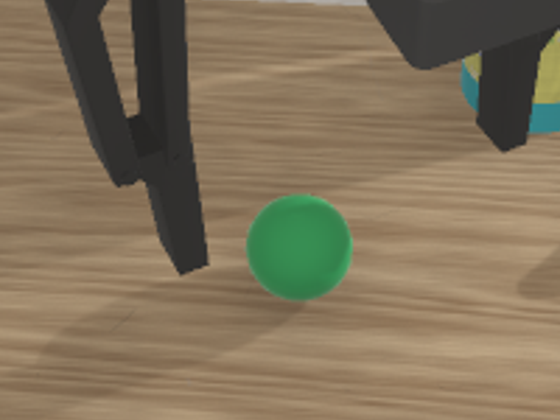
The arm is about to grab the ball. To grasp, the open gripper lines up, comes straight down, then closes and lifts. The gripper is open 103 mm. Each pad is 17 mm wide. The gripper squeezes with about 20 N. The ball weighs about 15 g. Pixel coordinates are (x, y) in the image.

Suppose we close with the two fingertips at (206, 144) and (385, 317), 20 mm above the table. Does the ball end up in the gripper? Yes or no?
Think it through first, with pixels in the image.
Way in: clear.
The fingers overlap it by 16 mm from their tips.
Width at the pads: 35 mm
Once gripped, the pads press on it about 10° from head-on.
Weight: about 15 g
Center of mass: (299, 247), 3 mm horizontally from the middle of where it's gripped
The pads can hold that.
Answer: Yes
